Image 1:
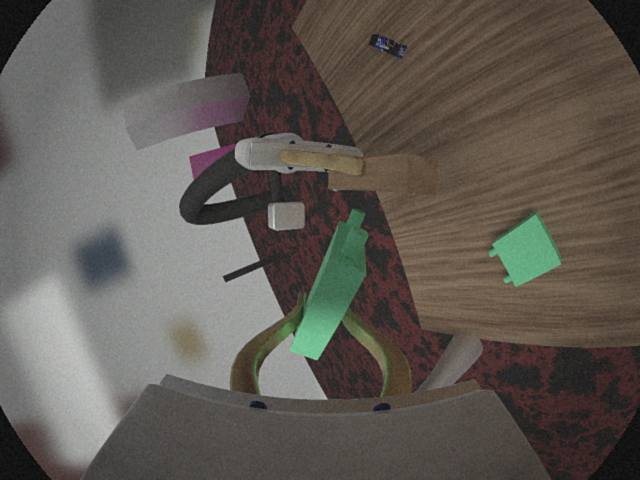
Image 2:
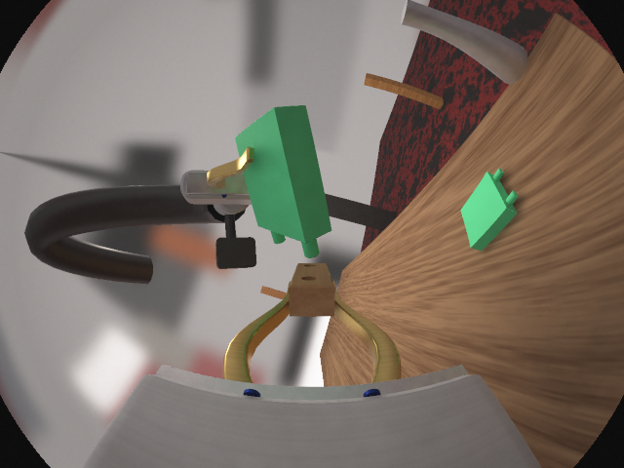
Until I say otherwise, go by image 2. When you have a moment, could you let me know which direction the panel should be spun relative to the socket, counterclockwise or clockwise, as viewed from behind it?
Clockwise

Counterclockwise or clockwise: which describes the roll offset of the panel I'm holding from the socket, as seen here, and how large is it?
Counterclockwise, 35°.

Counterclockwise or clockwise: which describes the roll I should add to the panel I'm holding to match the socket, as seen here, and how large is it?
Clockwise, 35°.

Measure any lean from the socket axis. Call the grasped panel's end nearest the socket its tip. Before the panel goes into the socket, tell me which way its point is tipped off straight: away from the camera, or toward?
Away

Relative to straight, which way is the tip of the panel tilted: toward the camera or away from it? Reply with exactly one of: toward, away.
away

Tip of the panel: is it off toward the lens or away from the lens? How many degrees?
Away from the lens, 18°

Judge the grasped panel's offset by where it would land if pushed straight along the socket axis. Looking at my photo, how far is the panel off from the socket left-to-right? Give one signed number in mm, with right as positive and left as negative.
-9.4 mm

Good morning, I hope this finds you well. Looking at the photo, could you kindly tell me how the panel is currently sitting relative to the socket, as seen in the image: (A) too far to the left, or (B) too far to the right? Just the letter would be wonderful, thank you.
A

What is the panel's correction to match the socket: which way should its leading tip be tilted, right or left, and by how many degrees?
Left, 13 degrees

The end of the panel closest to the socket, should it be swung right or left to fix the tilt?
It should be swung left.

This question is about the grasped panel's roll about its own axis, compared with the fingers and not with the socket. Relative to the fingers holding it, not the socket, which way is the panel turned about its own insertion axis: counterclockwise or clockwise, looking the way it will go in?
Counterclockwise
